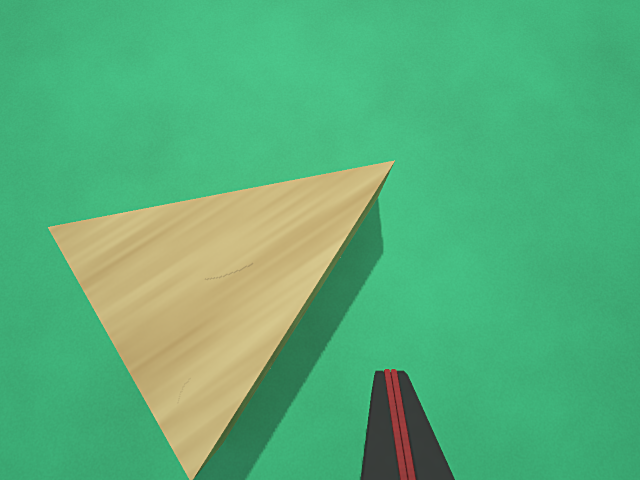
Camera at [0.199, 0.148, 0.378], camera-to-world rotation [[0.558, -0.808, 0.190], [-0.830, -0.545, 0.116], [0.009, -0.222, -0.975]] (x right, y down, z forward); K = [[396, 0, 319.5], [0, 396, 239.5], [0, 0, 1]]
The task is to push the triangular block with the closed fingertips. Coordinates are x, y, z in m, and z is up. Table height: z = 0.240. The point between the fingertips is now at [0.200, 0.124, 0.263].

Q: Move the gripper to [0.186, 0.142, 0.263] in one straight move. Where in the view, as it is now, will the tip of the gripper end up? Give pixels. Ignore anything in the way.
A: [308, 383]

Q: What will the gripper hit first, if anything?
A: Nothing

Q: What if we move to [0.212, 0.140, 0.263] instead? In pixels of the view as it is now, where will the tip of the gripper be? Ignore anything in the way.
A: [363, 308]
